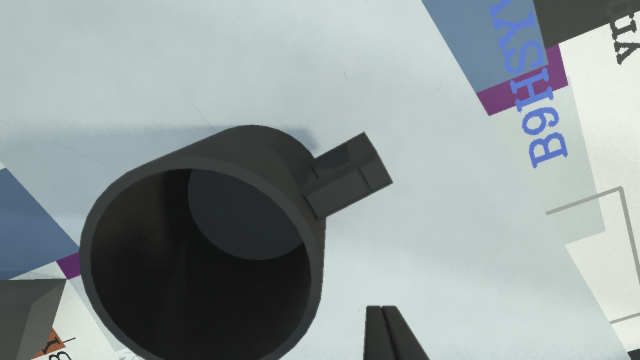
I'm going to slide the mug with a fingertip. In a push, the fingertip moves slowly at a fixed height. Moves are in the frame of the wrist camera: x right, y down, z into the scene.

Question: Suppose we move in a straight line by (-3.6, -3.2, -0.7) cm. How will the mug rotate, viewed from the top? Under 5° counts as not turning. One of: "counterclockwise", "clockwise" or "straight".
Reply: counterclockwise

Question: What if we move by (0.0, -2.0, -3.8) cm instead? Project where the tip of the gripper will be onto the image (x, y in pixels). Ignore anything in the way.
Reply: (409, 285)

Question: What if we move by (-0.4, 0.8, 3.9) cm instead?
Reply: (355, 297)

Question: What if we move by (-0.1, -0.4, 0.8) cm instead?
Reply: (373, 291)

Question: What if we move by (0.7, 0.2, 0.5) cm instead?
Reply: (399, 313)
